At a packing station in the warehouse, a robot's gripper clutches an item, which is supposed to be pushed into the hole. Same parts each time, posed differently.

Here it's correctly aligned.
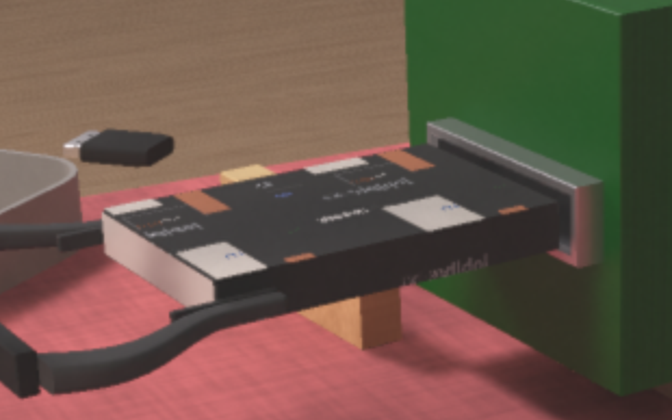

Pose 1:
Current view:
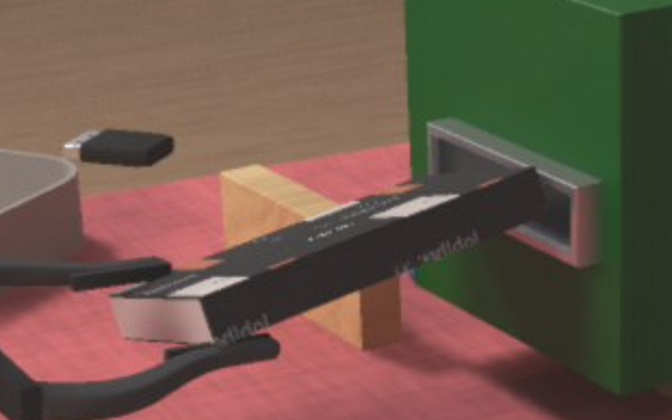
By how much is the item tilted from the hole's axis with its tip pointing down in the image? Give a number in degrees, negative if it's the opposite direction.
-8

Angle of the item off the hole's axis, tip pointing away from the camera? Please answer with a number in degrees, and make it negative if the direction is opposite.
-2

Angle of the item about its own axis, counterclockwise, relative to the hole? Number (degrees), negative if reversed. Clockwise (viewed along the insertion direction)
+17

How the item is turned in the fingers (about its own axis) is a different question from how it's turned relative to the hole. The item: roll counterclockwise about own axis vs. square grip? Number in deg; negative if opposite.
+19

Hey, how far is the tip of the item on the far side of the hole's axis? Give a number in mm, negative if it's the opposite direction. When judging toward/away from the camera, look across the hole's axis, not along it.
+5.0
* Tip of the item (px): (483, 193)

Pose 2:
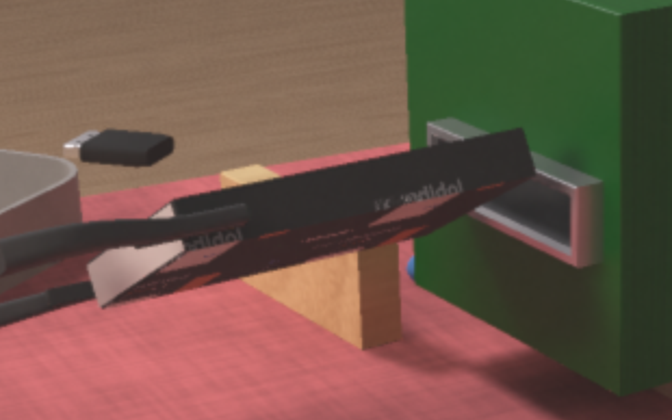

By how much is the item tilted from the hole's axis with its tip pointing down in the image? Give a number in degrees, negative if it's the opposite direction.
0

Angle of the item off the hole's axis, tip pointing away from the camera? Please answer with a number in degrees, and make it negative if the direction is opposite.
0

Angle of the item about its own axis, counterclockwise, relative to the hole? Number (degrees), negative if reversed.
+30

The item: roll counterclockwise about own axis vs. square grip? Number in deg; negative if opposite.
+1

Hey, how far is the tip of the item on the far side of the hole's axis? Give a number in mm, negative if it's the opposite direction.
-1.8
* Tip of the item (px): (474, 183)

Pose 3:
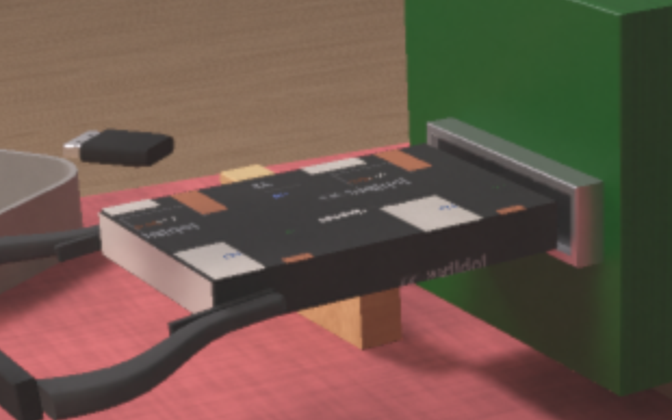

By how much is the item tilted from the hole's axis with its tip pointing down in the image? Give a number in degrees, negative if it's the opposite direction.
0

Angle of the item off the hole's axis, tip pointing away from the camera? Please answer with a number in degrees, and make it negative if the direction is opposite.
0

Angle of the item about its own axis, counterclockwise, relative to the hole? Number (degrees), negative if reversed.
0

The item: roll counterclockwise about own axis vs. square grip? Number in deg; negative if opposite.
0

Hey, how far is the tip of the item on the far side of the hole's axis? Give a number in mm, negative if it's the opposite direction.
-0.4
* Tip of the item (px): (490, 193)

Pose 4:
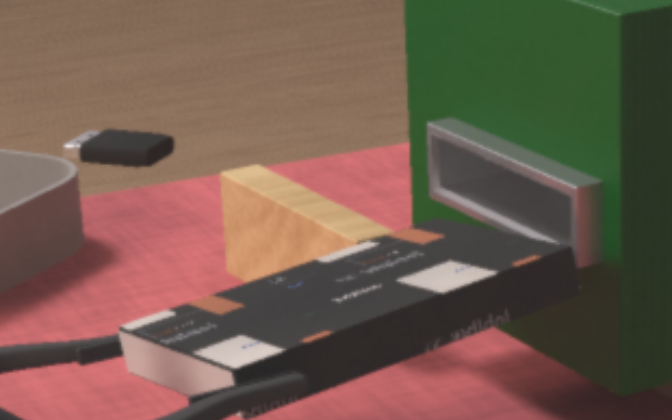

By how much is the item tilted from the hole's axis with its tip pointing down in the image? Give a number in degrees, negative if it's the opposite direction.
-6

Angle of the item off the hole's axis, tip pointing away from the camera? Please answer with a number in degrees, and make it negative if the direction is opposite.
0

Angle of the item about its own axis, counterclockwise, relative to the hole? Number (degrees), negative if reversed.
+8

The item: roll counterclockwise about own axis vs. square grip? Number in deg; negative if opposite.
0

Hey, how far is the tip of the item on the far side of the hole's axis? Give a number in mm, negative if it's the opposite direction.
-9.3
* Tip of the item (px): (507, 253)

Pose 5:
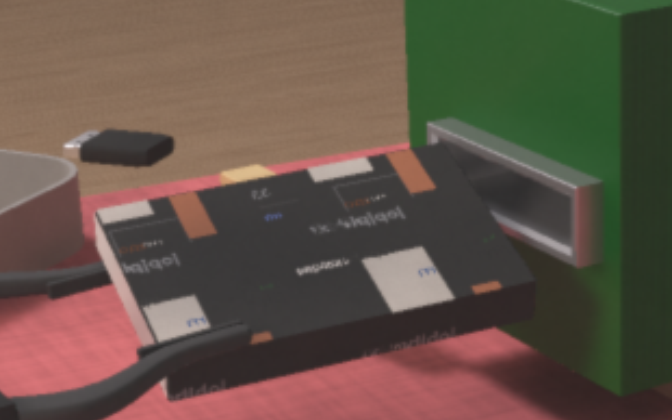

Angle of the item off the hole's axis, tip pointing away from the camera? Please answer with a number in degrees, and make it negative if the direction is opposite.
-11

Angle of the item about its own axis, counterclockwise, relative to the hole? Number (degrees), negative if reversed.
-18

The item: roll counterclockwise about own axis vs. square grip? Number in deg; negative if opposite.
-18

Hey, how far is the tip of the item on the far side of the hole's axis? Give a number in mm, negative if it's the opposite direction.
-0.3
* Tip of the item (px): (488, 227)

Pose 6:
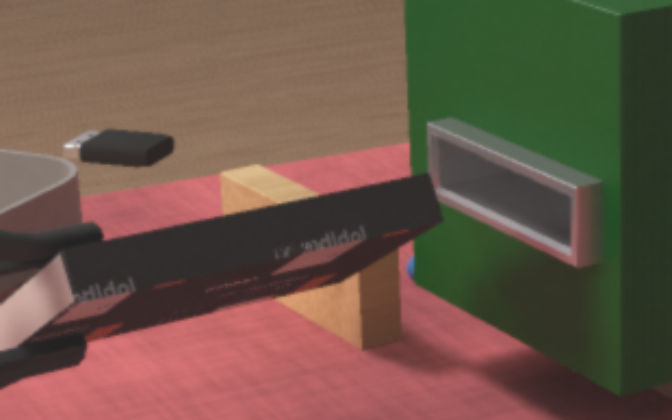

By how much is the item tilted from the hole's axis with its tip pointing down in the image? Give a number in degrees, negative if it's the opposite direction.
0

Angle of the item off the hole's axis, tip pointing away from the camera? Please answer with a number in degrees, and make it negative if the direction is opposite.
0

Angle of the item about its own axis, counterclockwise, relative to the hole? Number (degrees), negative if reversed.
+31

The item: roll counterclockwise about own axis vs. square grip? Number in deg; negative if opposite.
-32

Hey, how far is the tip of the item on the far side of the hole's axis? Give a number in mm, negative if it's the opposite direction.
+2.2
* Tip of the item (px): (384, 229)

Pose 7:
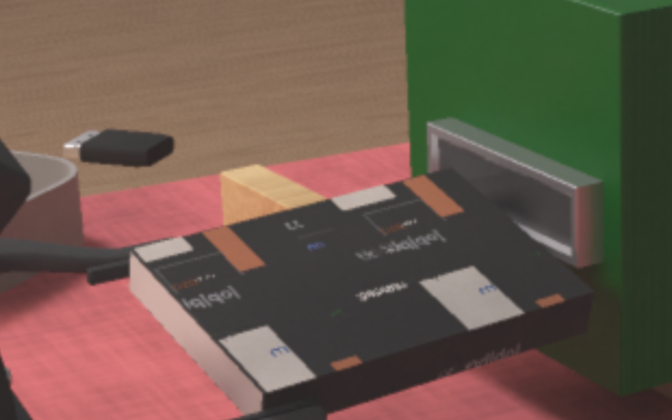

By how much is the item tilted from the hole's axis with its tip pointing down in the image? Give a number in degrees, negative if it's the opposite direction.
-2

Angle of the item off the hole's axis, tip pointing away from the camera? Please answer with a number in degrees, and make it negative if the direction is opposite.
+3

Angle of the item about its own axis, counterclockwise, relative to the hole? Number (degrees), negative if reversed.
-17

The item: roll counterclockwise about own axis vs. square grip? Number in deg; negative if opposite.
0

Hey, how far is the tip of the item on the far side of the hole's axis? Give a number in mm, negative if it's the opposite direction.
-8.8
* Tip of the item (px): (519, 247)
